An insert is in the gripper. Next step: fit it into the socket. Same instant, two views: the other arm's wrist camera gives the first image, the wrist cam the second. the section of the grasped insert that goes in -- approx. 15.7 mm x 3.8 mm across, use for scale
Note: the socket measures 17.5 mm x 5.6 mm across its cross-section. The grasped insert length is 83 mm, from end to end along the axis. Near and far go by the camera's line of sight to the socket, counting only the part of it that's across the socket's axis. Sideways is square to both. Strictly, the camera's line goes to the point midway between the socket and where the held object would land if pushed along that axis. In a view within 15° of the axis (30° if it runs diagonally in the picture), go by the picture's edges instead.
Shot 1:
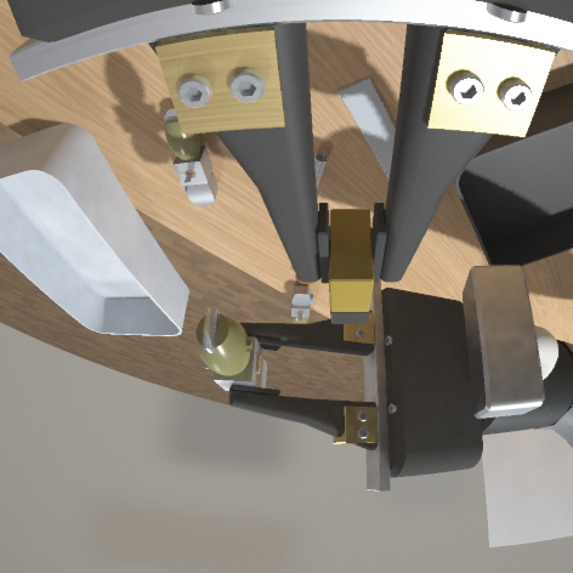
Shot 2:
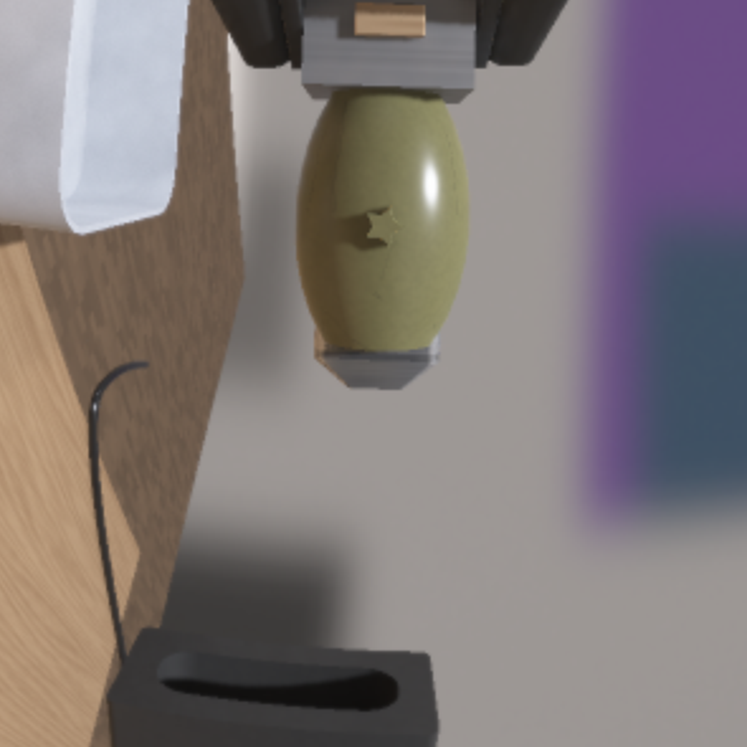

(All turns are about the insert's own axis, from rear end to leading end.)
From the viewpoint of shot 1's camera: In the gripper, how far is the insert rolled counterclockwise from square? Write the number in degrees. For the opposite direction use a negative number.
0
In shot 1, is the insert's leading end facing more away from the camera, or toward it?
toward
